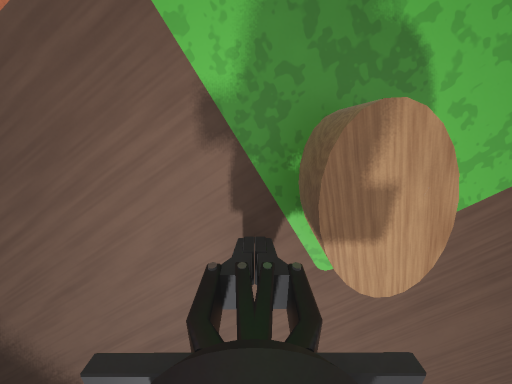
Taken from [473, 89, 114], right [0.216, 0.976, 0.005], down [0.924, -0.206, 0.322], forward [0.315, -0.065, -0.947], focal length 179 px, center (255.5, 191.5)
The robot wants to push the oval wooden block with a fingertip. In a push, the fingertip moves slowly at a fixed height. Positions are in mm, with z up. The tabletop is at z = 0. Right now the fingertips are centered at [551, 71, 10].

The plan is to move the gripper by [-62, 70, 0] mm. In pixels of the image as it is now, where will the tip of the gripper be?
[352, 139]

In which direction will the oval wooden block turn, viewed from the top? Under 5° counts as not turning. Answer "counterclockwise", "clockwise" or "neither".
clockwise

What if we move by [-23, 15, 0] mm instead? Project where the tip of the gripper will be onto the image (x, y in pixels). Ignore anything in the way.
[268, 219]

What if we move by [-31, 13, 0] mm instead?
[264, 209]

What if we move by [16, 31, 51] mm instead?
[331, 344]

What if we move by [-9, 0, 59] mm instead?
[248, 337]

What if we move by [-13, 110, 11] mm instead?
[438, 211]
